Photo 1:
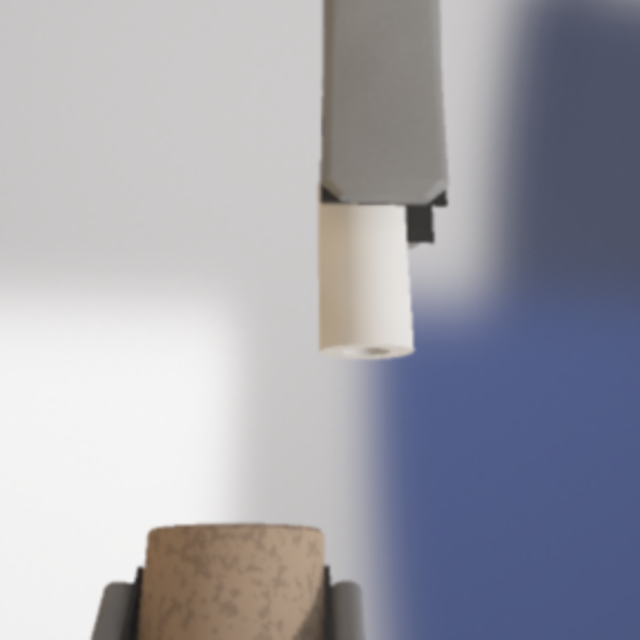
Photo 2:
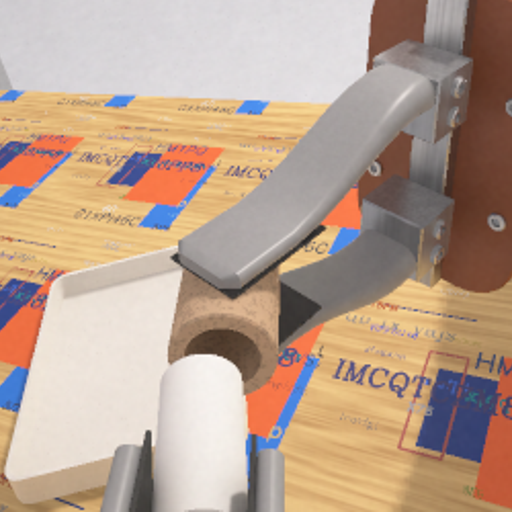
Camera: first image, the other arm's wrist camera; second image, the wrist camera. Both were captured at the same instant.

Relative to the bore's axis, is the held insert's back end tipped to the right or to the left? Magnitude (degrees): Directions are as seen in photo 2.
right, 6 deg
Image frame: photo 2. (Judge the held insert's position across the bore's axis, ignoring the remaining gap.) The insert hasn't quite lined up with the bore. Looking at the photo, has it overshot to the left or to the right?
It has overshot to the left.
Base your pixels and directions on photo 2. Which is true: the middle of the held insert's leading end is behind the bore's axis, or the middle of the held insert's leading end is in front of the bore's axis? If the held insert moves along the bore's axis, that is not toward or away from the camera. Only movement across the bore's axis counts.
in front
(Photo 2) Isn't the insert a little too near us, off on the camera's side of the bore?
Yes
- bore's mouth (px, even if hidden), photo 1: (236, 529)
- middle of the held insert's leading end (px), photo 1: (366, 351)
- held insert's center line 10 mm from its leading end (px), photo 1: (363, 273)
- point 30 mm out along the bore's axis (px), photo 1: (246, 271)
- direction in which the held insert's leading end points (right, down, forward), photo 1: [0.01, 0.90, -0.43]
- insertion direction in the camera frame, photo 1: [0.00, 0.85, -0.52]
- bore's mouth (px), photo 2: (222, 358)
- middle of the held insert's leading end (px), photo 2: (201, 385)
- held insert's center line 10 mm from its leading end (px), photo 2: (200, 448)
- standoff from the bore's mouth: 20.0 mm
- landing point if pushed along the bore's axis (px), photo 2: (214, 288)
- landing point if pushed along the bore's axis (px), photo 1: (373, 530)
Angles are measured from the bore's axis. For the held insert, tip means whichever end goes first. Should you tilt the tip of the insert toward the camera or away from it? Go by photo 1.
toward
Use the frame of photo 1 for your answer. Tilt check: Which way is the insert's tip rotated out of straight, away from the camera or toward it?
The tip is rotated 6° away from the camera.
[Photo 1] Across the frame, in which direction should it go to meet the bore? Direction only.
left
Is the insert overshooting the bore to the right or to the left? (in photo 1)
right
